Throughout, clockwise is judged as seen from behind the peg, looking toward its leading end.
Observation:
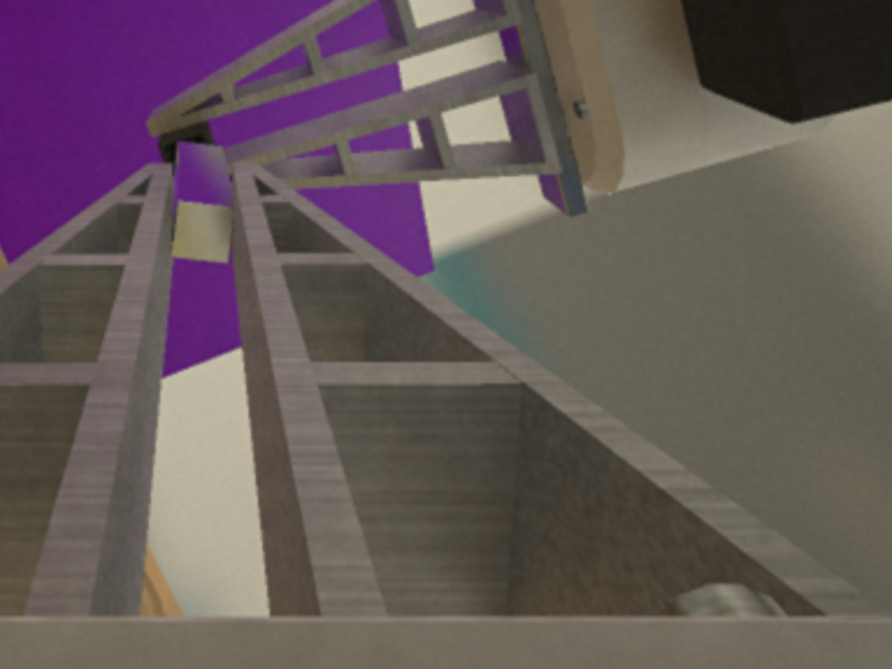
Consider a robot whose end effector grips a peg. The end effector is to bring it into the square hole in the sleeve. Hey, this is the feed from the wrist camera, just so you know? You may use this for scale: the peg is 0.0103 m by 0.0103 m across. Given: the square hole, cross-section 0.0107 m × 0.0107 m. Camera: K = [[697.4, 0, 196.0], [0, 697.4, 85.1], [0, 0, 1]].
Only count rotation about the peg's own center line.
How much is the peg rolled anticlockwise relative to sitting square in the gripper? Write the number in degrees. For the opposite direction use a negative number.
-8
